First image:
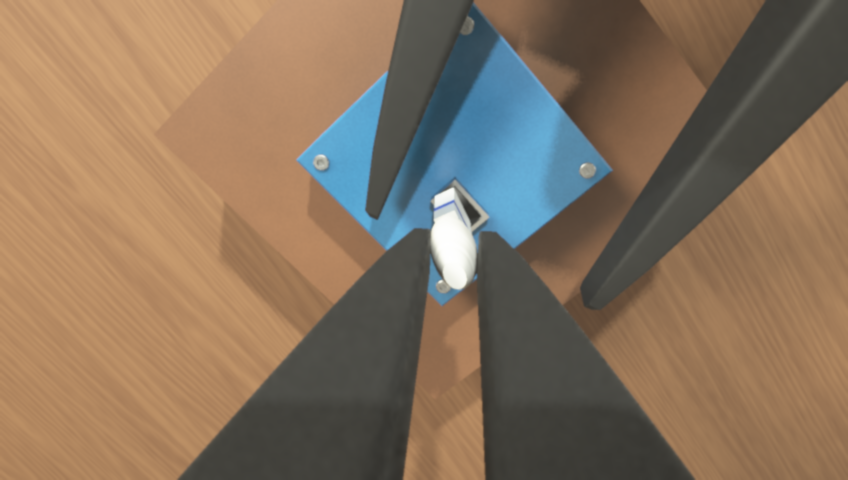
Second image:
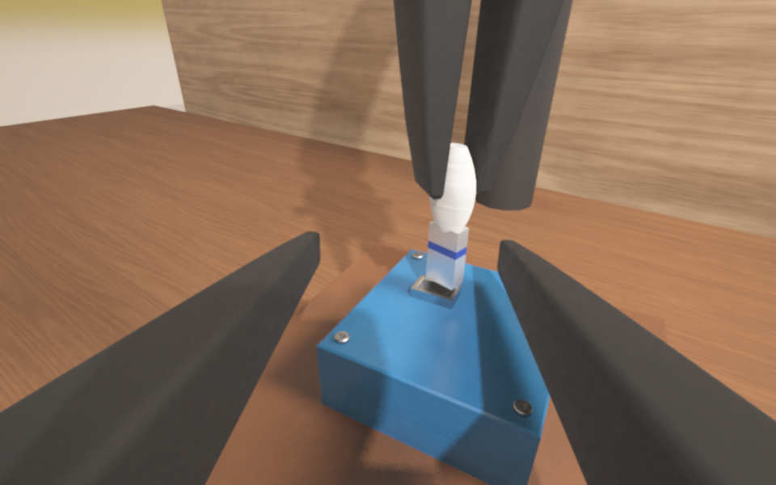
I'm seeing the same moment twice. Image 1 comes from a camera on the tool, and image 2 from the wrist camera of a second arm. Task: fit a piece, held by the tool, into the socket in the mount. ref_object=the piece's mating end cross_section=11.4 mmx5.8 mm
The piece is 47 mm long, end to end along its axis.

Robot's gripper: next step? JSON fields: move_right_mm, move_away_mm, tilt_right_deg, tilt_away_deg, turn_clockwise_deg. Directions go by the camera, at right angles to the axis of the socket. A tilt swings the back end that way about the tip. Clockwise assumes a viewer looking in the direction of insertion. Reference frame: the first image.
{"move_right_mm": 2.1, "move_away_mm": 1.3, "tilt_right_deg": 0, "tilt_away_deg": 0, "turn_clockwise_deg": -17}

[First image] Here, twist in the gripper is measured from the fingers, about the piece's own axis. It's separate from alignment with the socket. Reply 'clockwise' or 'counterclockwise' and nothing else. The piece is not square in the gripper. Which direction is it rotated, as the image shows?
counterclockwise
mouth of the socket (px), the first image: [460, 209]
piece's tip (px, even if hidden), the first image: [452, 208]
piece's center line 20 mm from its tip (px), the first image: [453, 232]
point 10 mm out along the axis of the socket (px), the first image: [460, 220]
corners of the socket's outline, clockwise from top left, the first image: [438, 201], [454, 187], [481, 216], [465, 230]
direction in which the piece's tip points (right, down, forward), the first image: [0.04, -0.36, 0.93]
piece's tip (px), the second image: [443, 280]
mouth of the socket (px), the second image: [436, 287]
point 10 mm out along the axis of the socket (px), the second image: [438, 262]
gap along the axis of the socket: 3.0 mm
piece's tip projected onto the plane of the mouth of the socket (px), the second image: [443, 287]
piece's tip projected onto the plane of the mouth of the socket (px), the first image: [452, 205]
